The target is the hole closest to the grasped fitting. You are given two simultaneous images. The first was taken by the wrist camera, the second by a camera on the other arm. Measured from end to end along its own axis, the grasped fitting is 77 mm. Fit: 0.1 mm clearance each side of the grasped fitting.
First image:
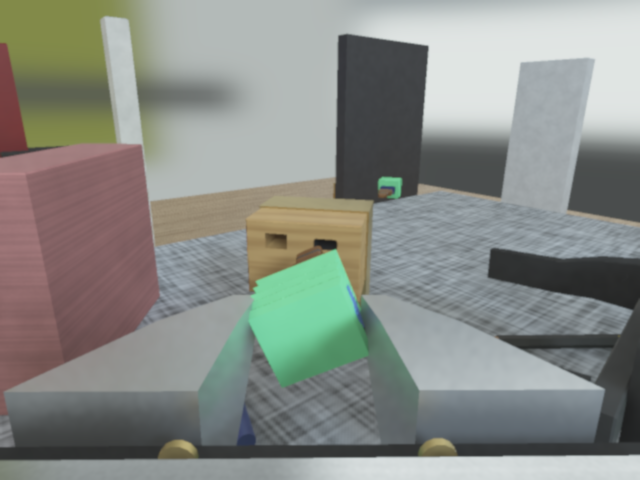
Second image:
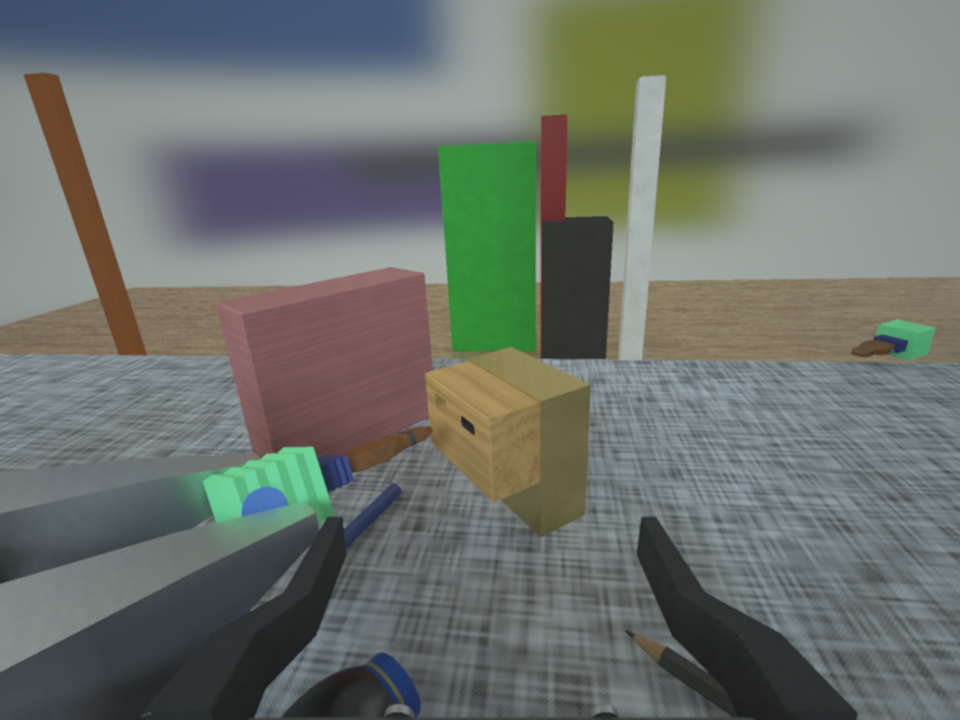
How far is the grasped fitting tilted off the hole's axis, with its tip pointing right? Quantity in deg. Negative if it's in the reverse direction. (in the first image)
-12.7

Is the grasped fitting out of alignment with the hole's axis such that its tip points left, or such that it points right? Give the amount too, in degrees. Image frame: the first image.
12.7° left
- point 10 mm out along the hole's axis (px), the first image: (321, 251)

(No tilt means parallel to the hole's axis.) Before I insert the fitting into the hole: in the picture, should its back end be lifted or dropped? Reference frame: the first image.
Dropped

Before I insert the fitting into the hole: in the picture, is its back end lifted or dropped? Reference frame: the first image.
Lifted
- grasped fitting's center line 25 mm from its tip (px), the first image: (309, 270)
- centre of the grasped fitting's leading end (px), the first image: (310, 251)
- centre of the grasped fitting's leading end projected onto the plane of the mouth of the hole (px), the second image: (462, 417)
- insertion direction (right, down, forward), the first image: [0.20, -0.30, 0.93]

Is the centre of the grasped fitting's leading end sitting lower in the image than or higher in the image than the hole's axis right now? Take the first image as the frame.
higher
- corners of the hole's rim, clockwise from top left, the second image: (460, 414), (474, 425), (475, 436), (461, 425)
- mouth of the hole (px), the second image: (467, 425)
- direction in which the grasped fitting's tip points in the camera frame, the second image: [0.72, -0.25, 0.65]
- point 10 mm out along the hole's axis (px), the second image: (445, 432)
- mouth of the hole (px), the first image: (325, 244)
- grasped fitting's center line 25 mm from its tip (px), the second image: (374, 452)

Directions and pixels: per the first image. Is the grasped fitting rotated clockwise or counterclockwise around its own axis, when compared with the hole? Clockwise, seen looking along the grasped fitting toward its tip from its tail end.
counterclockwise

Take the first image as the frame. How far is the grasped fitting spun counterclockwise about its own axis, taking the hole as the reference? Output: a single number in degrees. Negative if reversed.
22.9
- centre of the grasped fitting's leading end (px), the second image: (428, 429)
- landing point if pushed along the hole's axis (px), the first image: (317, 240)

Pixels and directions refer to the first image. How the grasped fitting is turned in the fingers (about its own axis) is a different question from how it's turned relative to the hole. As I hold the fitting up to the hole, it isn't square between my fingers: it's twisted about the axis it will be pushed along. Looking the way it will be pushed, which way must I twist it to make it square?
Clockwise

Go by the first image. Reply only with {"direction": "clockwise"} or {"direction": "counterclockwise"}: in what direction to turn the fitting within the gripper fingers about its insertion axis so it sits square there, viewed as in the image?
{"direction": "clockwise"}

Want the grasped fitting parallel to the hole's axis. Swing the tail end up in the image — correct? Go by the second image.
yes

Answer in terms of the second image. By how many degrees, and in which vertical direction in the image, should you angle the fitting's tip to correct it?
4.6° down
